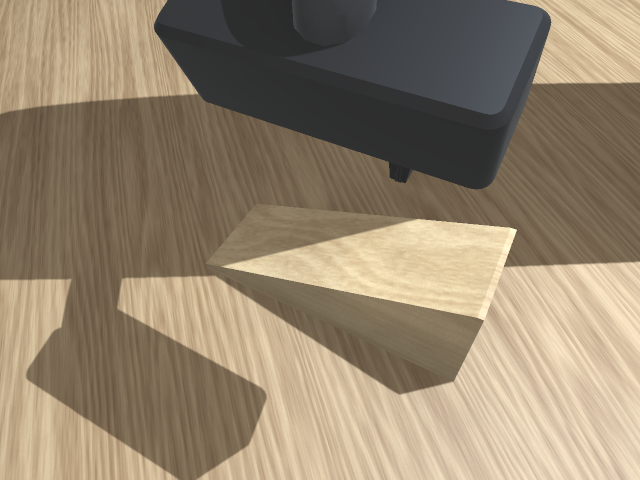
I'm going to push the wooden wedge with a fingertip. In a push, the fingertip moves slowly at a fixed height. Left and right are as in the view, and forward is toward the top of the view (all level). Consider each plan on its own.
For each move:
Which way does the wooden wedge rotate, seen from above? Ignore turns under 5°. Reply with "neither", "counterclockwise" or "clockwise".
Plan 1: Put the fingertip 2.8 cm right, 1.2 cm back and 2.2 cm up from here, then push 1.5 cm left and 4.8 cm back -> clockwise
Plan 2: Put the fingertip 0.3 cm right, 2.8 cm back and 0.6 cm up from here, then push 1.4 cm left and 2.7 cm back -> neither
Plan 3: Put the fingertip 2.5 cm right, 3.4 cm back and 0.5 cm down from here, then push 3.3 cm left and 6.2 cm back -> clockwise
